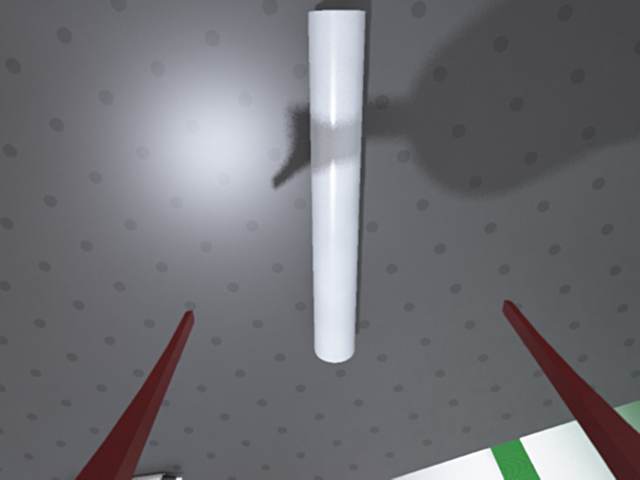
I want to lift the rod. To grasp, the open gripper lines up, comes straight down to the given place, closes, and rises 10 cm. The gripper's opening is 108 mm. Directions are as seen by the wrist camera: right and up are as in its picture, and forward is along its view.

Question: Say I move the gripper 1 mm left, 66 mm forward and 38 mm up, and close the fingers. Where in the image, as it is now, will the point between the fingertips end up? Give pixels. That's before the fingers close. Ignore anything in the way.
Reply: (338, 213)

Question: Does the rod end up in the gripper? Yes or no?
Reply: Yes

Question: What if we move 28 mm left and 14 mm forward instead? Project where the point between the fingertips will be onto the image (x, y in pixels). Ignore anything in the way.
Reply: (273, 304)

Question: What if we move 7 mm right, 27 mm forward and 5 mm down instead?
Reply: (361, 310)
